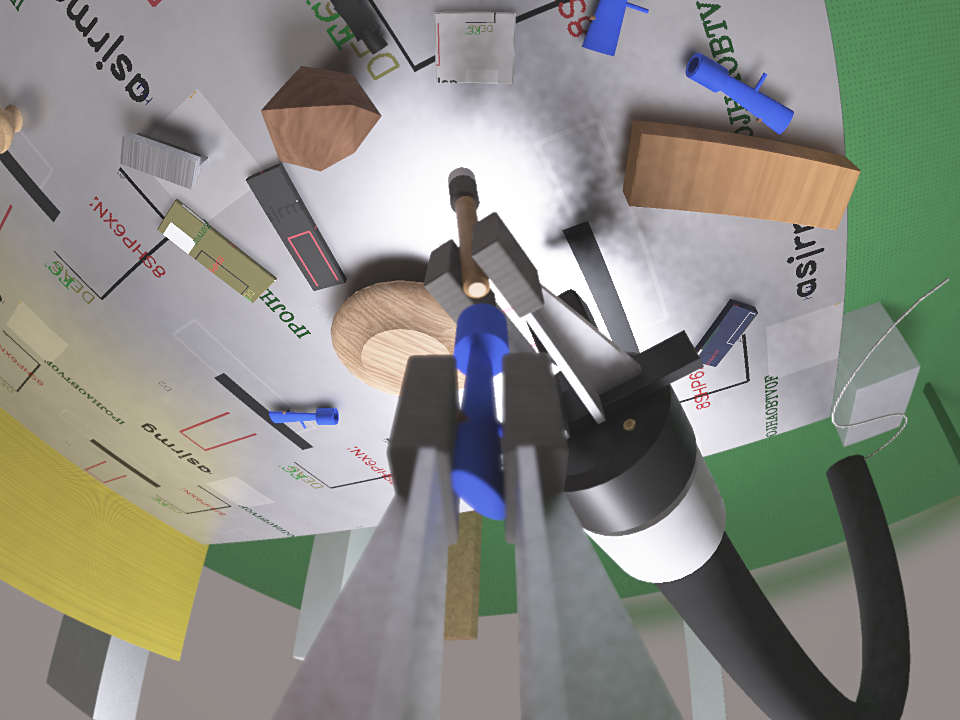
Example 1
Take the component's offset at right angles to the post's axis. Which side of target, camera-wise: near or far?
Near.
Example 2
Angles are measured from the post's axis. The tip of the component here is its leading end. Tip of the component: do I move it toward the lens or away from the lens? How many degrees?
Toward the lens, 12°
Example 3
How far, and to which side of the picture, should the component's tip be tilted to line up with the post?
4° to the left
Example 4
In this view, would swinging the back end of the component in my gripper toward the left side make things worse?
Yes
